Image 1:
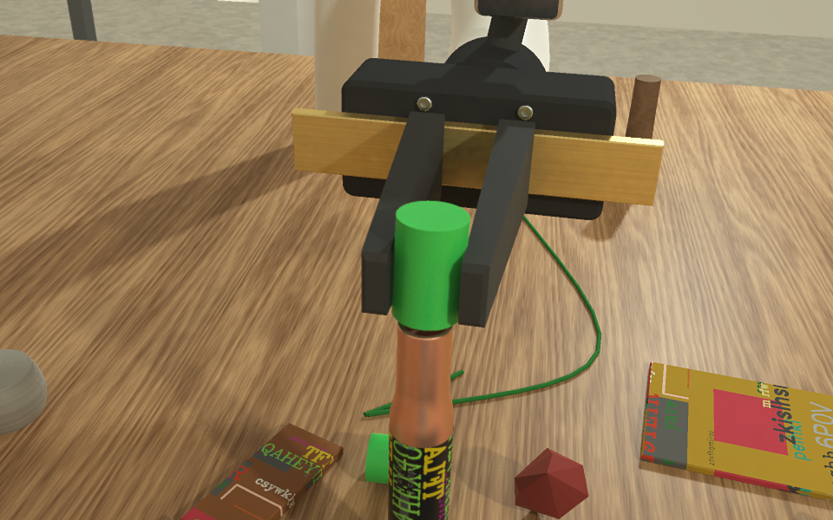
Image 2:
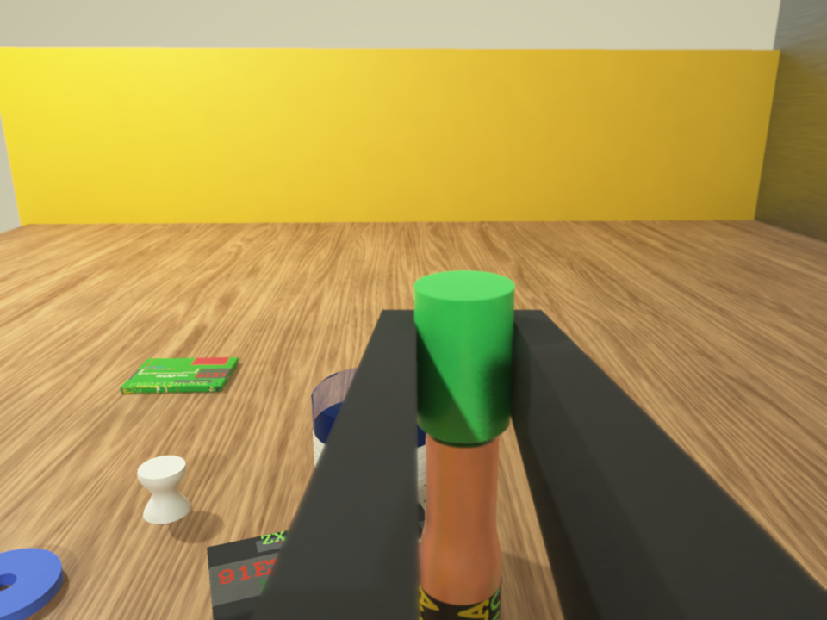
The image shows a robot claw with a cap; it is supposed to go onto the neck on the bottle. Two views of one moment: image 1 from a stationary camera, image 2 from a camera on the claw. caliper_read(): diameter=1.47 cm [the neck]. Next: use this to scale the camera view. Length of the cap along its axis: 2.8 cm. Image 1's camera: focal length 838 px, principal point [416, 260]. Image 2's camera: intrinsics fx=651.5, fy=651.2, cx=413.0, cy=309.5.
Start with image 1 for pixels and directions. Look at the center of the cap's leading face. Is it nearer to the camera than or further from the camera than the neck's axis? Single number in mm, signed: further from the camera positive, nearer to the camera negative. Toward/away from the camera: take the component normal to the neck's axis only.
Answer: 1.1

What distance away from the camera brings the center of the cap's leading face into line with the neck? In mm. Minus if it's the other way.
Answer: -1.1

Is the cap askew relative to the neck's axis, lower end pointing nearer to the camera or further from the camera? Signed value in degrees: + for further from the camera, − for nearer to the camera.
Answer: -2.2

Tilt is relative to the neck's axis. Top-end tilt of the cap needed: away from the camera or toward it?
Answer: The top end needs tilting 2.2° toward the camera.

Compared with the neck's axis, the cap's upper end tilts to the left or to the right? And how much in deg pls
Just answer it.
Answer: right, 1.5°

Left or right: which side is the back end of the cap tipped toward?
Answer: Right
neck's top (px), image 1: [425, 323]
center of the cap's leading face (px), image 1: [426, 312]
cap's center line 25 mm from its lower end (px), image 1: [432, 225]
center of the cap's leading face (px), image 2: [463, 419]
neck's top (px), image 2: [462, 428]
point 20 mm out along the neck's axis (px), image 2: [465, 333]
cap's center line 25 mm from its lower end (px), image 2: [463, 299]
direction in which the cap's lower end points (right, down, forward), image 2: [0.02, 0.94, 0.34]
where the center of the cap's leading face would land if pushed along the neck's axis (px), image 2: [462, 431]
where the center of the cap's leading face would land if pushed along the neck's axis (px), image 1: [426, 320]
